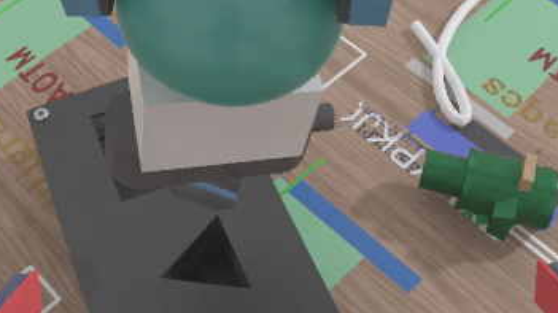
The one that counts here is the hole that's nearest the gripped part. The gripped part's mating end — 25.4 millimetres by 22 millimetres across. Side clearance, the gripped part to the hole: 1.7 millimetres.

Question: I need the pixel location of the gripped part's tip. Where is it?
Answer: [199, 194]
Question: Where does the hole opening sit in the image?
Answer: [209, 259]
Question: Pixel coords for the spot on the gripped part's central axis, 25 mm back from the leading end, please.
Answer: [206, 153]
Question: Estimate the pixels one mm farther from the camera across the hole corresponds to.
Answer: 2.6
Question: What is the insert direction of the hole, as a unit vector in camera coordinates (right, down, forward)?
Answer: [0.00, 0.57, 0.82]
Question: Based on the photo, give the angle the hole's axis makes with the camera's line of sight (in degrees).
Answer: 27.7
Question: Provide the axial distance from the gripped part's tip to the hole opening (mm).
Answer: 29
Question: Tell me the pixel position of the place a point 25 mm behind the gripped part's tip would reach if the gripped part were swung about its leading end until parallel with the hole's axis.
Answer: [192, 149]
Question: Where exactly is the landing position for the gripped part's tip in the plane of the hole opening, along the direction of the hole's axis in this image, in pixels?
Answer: [206, 238]
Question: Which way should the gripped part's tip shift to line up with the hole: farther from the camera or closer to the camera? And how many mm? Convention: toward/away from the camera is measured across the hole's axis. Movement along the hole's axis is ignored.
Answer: 9 mm closer
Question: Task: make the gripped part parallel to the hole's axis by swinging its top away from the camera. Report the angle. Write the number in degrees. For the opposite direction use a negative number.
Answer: 4.7
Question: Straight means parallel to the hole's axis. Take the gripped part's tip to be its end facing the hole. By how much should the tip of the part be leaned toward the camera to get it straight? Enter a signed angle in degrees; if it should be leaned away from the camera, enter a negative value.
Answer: 4.7°
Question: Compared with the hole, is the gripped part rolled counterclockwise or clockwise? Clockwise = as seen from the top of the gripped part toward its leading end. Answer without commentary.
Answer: Clockwise
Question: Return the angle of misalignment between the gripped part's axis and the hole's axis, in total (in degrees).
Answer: 9.7
